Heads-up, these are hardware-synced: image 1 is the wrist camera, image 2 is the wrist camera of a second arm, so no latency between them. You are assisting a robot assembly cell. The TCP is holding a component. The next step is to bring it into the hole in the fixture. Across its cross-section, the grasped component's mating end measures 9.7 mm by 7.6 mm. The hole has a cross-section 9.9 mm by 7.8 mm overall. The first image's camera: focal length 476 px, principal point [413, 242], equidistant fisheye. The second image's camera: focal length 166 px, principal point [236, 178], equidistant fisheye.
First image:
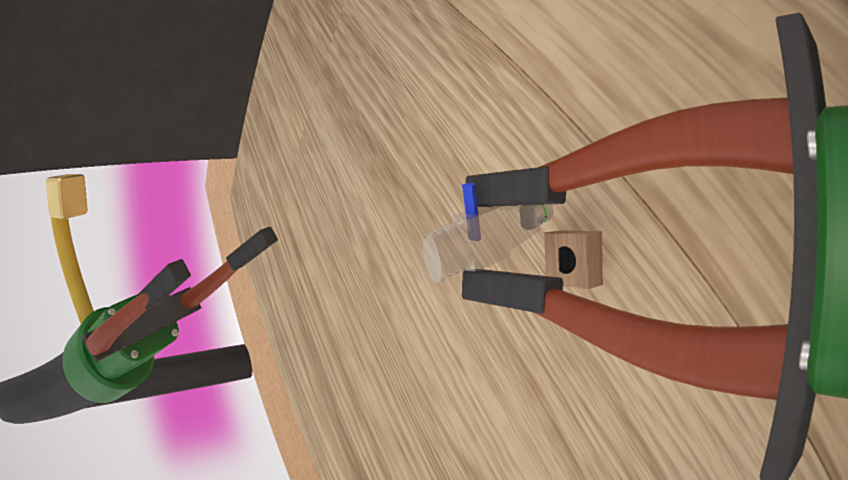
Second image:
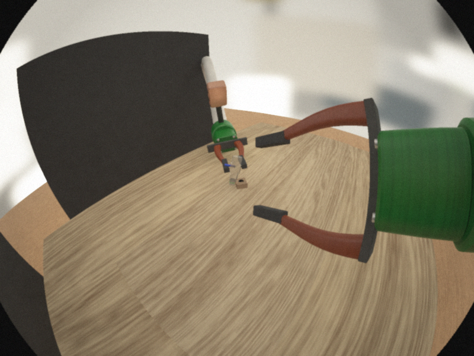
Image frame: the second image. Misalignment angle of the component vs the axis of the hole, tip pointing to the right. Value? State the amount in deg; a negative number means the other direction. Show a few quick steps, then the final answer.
Tip at [231, 184]
50 mm back along its center line: [237, 158]
If it were straight, that would be at [230, 158]
The difference has a component of 7.1 px to the right
At about 0.63 px/mm, that's 7.1 / 0.63 = 11.3 mm
Its back end leans asin(11.3 / 50) = 13° that way, so its tip points to the left
So: -13

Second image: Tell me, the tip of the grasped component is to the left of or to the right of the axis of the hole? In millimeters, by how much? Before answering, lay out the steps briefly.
Tip at [231, 184], hole at [241, 181]
Gap along the axis ≈ 1.2 mm
Pushed straight in, it lands at [231, 185]
Its miss has a component of 9.6 px to the left
Scale that way ≈ 0.57 px/mm
Offset = 9.6 / 0.57 = 16.8 mm
So: 16.8 mm left

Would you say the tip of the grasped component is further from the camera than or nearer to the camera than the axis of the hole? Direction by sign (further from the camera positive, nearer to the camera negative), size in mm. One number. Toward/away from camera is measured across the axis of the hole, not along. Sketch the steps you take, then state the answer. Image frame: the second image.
The second image: tip at [231, 184], hole at [241, 181]
The first image: tip at [543, 208], hole at [565, 260]
Let g be the gap along the axis, d the offset away from the second image's camera, and s the offset to the right in the second image
s ≈ -16.8 mm
In the second image it looks -5.5 mm out along the axis: 0.82 g + 0.57 d + 0.02 s = -5.5
In the first image it looks 3.9 mm out along the axis: 0.62 g - 0.73 d + 0.28 s = 3.9
Solving: g = 1.2 mm, d = -10.8 mm
So: -10.8

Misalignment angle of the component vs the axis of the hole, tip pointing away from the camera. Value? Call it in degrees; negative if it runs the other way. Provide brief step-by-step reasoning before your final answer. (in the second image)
If it were straight, the component would be seen about 54° from end-on
It's seen about 58° from end-on
Its back end leans 58 - 54 = 4° further from the camera, so its tip points nearer to the camera
So: -4
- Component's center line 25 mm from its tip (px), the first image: [497, 229]
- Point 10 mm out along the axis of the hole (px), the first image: [547, 263]
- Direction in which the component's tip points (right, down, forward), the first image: [0.78, -0.32, 0.54]
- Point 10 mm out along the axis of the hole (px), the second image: [241, 176]
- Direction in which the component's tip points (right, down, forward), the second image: [-0.19, 0.85, 0.50]
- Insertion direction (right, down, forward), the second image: [0.03, 0.83, 0.56]
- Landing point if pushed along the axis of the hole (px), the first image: [545, 208]

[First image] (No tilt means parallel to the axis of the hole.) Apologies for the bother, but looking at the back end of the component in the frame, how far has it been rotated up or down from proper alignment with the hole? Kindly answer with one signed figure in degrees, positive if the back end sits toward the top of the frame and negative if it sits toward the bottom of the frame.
-13°

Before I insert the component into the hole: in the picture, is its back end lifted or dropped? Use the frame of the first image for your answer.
Dropped

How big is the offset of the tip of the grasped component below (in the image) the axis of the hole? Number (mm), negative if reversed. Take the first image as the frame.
-19.1
